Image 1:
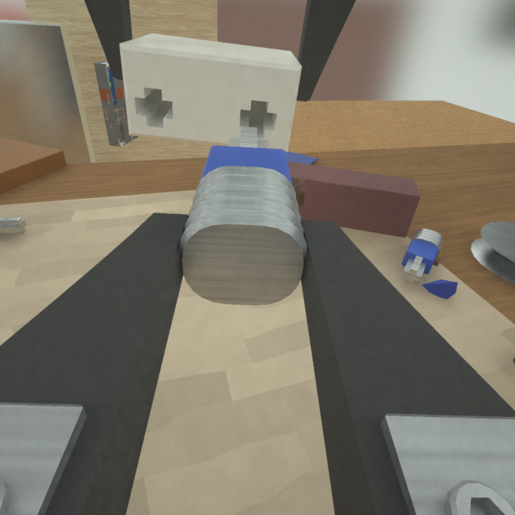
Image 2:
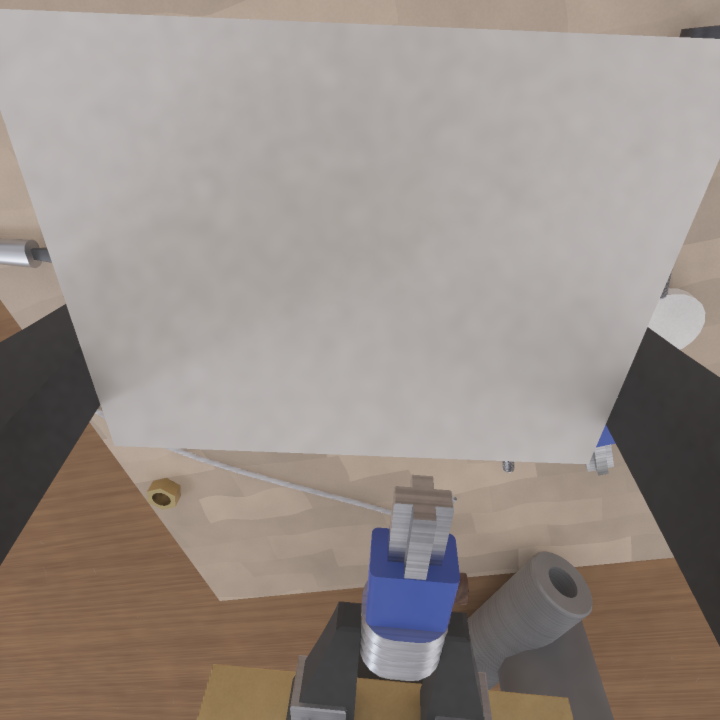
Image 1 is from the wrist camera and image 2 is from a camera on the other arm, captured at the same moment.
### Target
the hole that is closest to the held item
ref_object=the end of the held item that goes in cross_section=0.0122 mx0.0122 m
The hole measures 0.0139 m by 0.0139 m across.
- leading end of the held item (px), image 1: (248, 146)
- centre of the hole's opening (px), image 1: (257, 120)
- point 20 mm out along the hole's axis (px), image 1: (258, 136)
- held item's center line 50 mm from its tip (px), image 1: (244, 230)
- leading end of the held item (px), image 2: (423, 496)
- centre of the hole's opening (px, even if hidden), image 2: (462, 381)
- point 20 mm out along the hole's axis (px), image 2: (446, 464)
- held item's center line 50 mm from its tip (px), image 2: (402, 623)
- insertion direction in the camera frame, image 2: [0.03, -0.83, -0.56]
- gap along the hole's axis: 29.9 mm
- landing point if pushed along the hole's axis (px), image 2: (443, 380)
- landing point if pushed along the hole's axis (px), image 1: (249, 119)
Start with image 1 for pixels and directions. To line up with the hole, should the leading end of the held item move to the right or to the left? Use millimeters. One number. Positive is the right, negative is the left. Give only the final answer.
3.2
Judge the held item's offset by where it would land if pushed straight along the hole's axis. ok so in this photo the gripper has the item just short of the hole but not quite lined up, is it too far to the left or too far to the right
too far to the left
